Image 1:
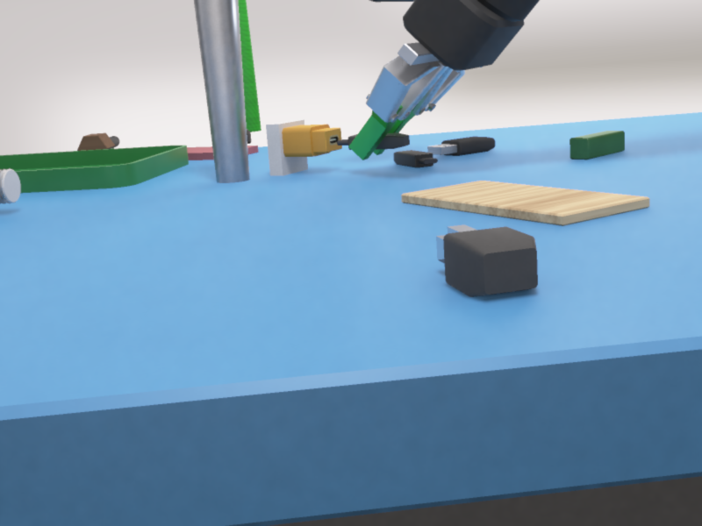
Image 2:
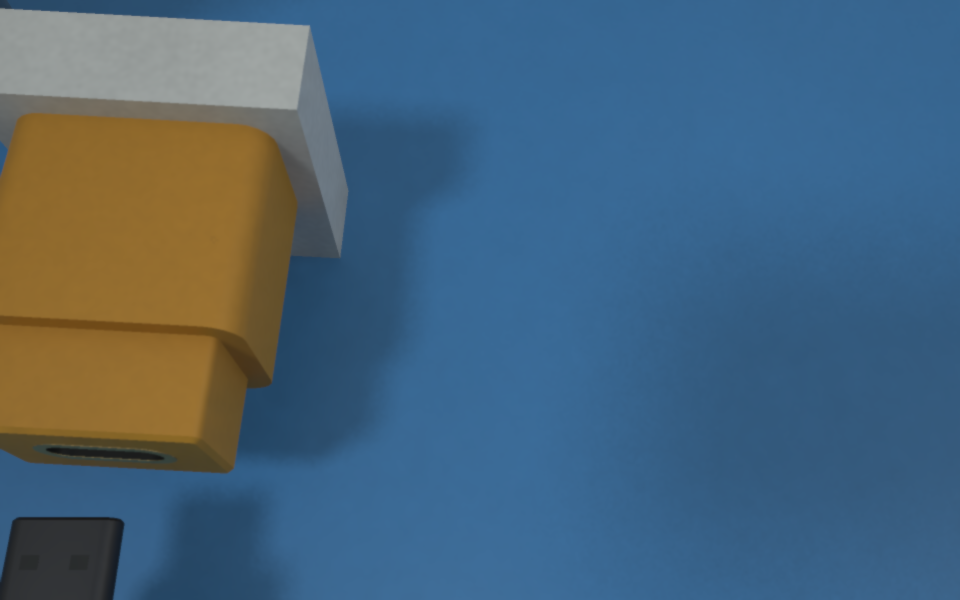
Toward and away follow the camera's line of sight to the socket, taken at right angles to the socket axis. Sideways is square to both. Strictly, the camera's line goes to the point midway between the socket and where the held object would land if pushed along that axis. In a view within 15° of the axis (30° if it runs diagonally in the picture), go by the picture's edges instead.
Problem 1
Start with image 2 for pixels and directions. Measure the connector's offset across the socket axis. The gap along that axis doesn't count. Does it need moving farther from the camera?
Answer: No.
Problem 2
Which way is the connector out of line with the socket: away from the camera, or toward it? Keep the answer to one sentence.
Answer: It is out of line away from the camera.
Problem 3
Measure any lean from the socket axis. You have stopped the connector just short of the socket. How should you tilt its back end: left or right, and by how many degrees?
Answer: Left, 3°
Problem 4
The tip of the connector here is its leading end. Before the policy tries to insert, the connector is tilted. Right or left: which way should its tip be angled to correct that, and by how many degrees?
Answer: Right, 3 degrees
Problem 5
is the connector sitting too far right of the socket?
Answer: no
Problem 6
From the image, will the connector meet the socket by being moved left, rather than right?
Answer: No
